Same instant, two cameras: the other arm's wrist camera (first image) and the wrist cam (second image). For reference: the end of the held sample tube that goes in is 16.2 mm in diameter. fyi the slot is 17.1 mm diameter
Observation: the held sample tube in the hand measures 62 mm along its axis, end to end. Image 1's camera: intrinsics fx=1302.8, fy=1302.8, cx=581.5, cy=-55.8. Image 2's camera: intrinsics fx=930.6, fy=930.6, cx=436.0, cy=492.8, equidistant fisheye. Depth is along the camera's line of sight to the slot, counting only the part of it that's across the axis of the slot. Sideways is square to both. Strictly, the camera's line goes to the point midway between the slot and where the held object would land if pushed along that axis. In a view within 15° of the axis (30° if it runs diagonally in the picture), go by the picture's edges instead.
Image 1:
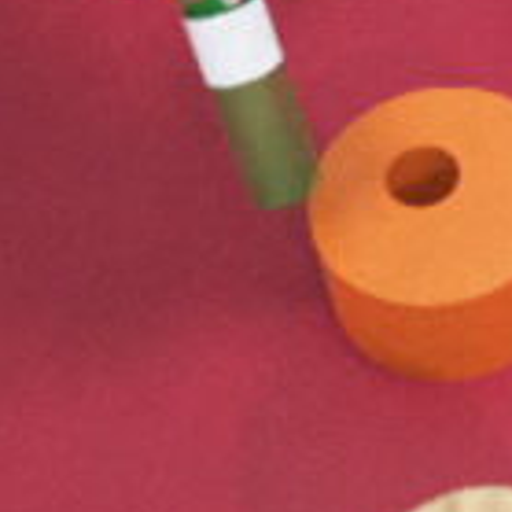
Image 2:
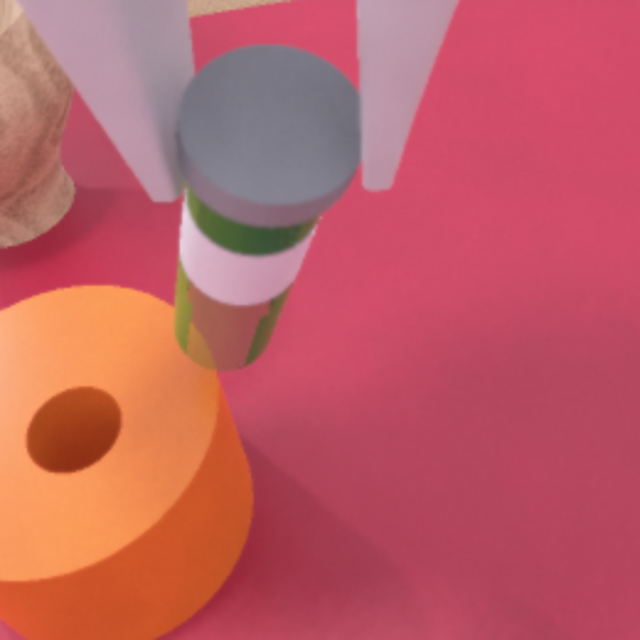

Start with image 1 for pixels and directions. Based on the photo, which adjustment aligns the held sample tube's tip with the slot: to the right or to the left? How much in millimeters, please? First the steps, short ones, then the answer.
Tip at (288, 191), slot at (422, 176)
Gap along the axis ≈ 6.1 mm
Pushed straight in, it lands at (293, 207)
Its miss has a component of 133.0 px to the left
Scale that way ≈ 4.56 px/mm
Offset = 133.0 / 4.56 = 29.2 mm
Final answer: 29.2 mm right
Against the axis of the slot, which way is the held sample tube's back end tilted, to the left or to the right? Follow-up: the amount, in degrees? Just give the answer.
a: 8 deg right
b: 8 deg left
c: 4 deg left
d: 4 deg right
c
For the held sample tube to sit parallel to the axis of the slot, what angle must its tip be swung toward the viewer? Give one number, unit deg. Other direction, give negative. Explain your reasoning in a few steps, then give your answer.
Tip at (288, 191)
30 mm back along its center line: (245, 70)
If it were straight, that would be at (260, 104)
The difference has a component of 46.4 px away from the viewer
At about 3.55 px/mm, that's 46.4 / 3.55 = 13.1 mm
Its back end leans asin(13.1 / 30) = 26° that way, so its tip points toward the viewer
Final answer: -26
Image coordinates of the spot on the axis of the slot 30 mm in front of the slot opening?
(405, 90)
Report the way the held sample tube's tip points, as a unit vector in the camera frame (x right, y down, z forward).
[0.23, 0.92, 0.33]
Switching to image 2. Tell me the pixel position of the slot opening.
(73, 428)
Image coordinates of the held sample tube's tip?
(222, 325)
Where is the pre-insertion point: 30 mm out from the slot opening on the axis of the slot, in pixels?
(5, 310)
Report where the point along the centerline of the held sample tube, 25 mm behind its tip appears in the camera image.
(237, 264)
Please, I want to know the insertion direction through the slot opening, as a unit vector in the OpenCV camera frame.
[0.01, 0.49, 0.87]
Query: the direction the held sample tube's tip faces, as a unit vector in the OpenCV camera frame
[-0.29, 0.16, 0.94]
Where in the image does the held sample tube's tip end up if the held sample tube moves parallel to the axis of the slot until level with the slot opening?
(229, 348)
